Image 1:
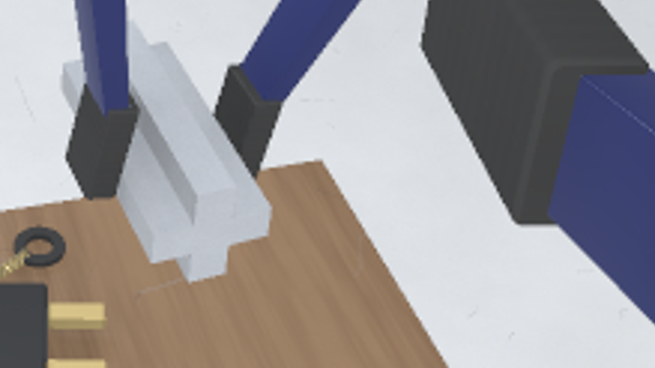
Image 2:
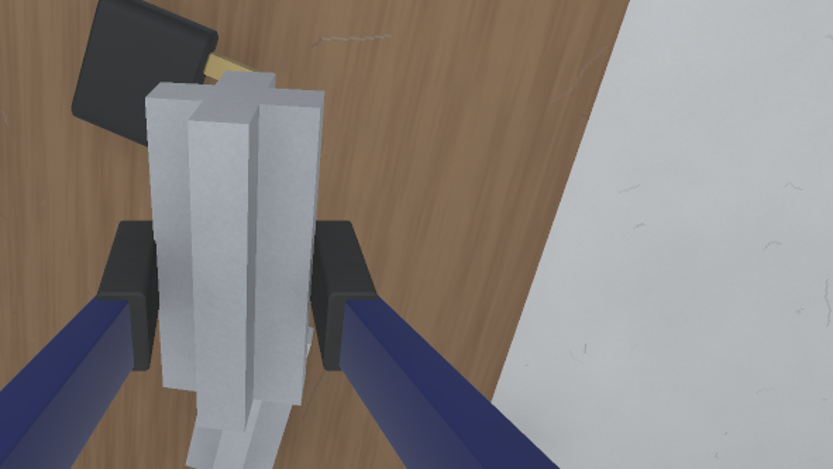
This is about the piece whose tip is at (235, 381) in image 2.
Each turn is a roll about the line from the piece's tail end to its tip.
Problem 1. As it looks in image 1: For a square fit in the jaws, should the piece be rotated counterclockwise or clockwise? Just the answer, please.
Clockwise

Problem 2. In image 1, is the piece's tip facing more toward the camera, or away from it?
Toward
